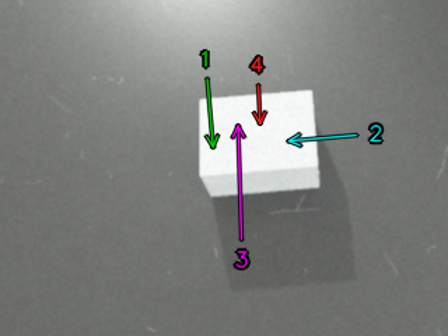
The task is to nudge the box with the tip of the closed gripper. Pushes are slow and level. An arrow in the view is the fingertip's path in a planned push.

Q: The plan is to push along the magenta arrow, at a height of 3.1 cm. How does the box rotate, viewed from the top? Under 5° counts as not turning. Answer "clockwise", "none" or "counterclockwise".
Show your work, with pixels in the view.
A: The push goes from [241, 239] to [238, 125].
In the view, it goes mostly up.
The center of mass is at [260, 144]. Projected to the push's height, it's at [259, 138].
The push's line passes left of the center of mass.
Pushing up, left of the center of mass, turns it clockwise.
Answer: clockwise
